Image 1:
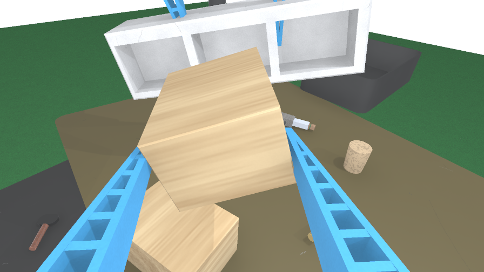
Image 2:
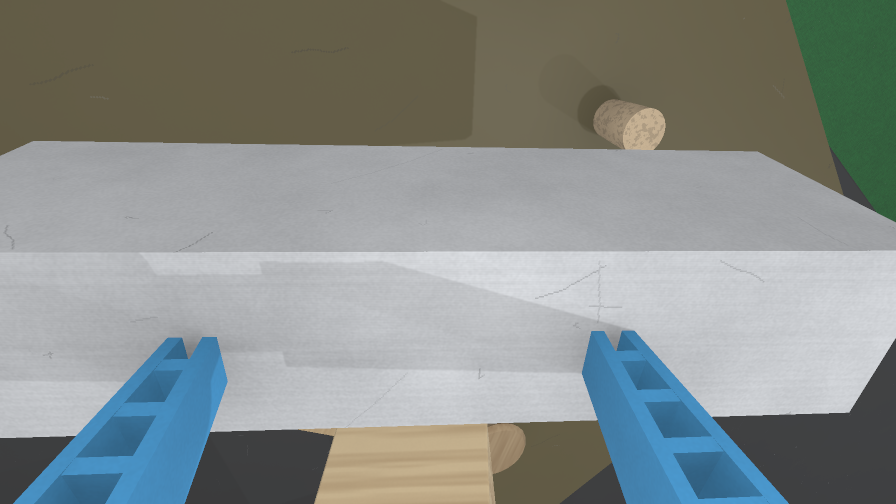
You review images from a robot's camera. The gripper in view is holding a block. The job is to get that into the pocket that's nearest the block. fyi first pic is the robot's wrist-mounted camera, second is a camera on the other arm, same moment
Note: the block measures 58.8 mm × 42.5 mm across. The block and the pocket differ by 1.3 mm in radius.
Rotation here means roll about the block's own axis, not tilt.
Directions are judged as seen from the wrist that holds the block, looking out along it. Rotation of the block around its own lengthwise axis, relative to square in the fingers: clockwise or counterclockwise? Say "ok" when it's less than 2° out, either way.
Counterclockwise
